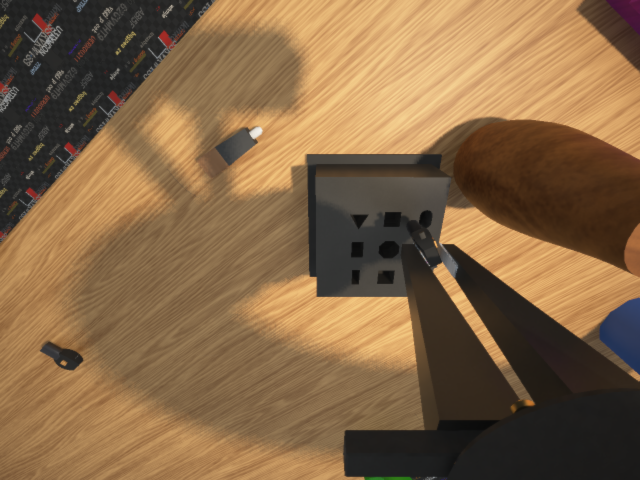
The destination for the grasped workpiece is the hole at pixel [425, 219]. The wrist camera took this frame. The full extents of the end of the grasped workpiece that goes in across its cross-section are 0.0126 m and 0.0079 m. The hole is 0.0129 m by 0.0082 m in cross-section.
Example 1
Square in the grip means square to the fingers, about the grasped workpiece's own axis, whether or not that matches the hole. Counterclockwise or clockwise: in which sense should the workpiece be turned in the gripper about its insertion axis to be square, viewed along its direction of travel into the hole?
Clockwise
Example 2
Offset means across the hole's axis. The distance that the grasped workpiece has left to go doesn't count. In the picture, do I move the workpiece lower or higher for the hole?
Move it higher in the picture.
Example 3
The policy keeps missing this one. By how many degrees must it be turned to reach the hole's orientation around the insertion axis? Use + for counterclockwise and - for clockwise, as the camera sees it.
-28°
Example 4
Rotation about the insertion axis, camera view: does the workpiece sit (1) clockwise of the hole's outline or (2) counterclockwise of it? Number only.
2
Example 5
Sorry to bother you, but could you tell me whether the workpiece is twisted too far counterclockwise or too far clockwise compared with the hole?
Counterclockwise
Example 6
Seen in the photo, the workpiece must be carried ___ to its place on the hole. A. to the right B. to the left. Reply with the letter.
A
